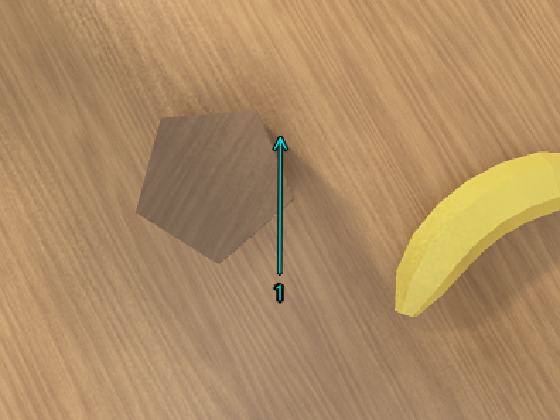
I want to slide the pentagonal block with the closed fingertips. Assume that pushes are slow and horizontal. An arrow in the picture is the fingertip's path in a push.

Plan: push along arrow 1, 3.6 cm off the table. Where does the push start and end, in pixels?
From [279, 273] to [280, 138]

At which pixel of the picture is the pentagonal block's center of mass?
[219, 181]

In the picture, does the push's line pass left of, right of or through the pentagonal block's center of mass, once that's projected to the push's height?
Right of it

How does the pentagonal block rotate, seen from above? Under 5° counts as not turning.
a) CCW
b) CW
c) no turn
a
